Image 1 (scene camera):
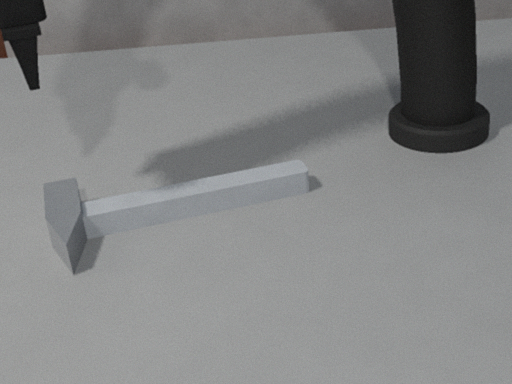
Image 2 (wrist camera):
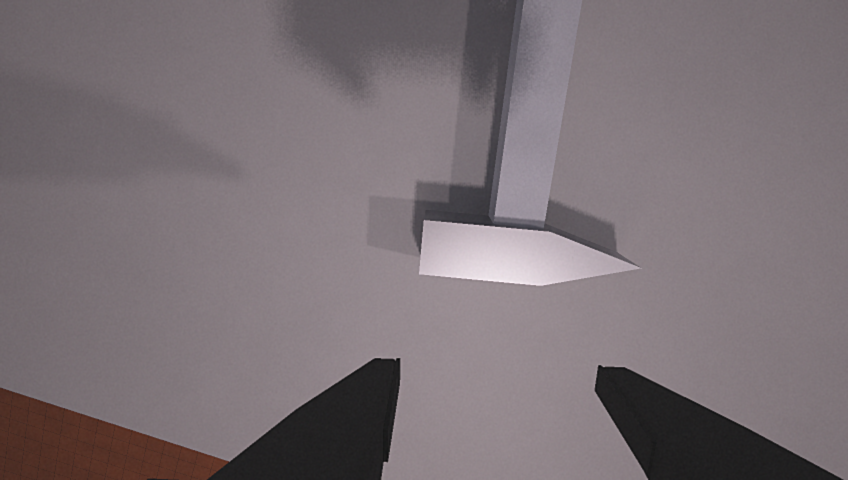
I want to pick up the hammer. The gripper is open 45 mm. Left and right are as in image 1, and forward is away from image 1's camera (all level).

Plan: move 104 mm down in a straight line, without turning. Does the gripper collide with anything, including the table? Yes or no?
Yes
